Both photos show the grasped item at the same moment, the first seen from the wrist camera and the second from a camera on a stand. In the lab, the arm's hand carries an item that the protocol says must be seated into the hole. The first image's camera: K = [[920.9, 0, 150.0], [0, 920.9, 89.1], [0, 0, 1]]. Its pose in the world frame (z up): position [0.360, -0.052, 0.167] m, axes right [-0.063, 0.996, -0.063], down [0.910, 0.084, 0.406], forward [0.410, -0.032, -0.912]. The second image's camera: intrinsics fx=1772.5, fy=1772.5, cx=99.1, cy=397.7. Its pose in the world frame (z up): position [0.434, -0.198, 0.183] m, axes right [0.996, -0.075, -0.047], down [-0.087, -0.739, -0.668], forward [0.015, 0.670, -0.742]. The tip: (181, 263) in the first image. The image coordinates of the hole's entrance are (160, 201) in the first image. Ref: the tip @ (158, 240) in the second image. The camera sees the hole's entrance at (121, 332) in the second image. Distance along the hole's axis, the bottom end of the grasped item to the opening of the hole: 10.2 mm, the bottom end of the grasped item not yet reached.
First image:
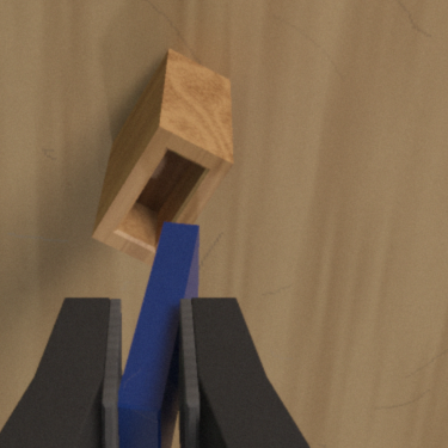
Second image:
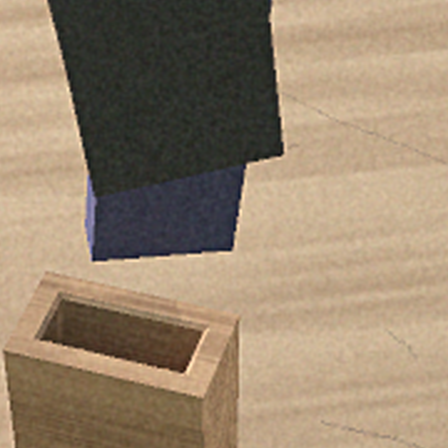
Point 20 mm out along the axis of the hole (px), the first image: (153, 271)
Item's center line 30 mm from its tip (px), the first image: (149, 407)
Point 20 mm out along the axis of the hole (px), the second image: (114, 204)
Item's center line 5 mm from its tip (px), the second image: (161, 210)
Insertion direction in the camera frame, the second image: [0.05, 0.67, 0.74]
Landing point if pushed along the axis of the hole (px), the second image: (160, 303)
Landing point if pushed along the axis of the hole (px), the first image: (183, 228)

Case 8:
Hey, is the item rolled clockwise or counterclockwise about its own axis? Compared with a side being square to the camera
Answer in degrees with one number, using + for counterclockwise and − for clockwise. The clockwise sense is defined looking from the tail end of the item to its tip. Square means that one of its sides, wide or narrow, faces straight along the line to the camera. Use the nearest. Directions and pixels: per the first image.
10

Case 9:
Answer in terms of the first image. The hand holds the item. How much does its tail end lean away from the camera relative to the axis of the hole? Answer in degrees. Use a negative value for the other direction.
5

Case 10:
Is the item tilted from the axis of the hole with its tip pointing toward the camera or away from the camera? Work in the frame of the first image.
Toward

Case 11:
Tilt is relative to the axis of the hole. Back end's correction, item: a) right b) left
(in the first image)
a

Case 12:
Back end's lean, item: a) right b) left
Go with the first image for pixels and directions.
b

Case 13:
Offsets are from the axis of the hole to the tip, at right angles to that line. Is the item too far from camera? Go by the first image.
Yes

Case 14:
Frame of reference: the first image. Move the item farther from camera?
No

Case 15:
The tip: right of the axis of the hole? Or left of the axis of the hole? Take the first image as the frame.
Right

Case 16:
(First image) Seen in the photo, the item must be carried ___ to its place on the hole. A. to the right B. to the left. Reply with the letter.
B

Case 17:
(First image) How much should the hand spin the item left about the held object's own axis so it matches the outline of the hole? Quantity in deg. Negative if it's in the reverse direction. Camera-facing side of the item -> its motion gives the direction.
-28

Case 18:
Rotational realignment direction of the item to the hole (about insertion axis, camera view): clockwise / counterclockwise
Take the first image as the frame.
clockwise

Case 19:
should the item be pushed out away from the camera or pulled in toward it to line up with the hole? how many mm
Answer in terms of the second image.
pulled in toward the camera, 4.6 mm

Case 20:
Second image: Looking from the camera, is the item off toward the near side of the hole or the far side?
Far side
